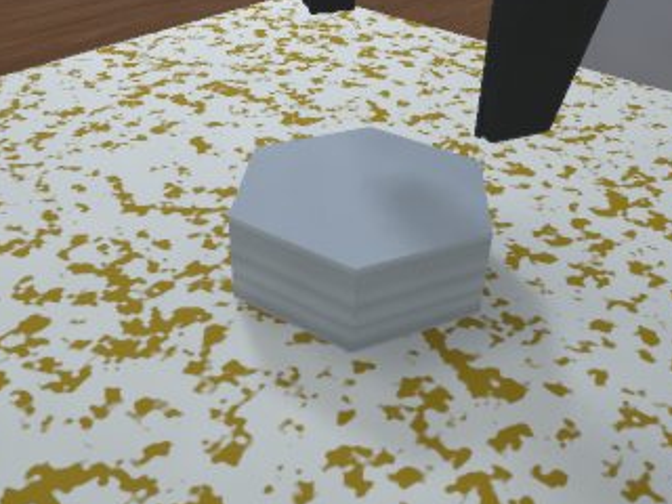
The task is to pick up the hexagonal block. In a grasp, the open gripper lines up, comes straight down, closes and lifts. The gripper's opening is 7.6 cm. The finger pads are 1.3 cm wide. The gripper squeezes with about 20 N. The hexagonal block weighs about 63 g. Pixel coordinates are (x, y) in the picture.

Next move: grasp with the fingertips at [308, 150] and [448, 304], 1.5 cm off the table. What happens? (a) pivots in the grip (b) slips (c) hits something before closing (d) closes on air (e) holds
e
